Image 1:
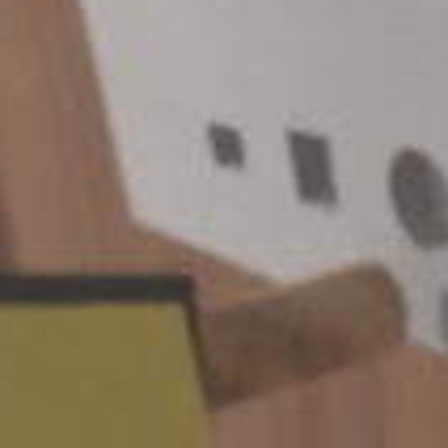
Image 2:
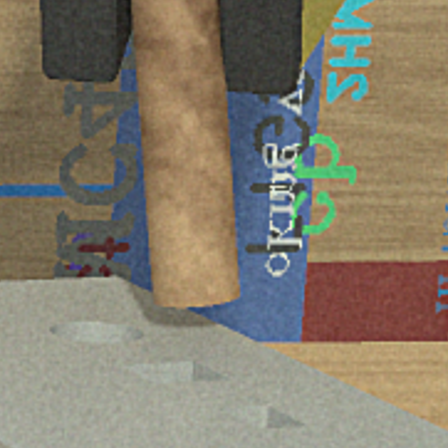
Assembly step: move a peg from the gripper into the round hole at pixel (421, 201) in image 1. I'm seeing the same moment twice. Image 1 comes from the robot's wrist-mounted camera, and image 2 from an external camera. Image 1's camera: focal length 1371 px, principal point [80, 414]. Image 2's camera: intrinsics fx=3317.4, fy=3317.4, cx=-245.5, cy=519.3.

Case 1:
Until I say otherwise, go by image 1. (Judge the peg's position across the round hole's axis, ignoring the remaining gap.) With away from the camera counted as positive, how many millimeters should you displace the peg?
-6.9 mm
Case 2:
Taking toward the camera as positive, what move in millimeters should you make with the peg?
6.9 mm
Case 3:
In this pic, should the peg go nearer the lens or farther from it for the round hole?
Nearer
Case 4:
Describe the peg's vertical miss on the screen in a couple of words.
Too far down
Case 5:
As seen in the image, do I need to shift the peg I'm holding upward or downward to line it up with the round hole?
upward
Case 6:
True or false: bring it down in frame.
False
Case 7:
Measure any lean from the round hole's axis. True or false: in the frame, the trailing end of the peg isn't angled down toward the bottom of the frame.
True
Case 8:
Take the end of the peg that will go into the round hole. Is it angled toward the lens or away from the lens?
Away from the lens
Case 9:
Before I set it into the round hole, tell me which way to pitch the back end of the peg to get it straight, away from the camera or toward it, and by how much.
Away from the camera by 6°
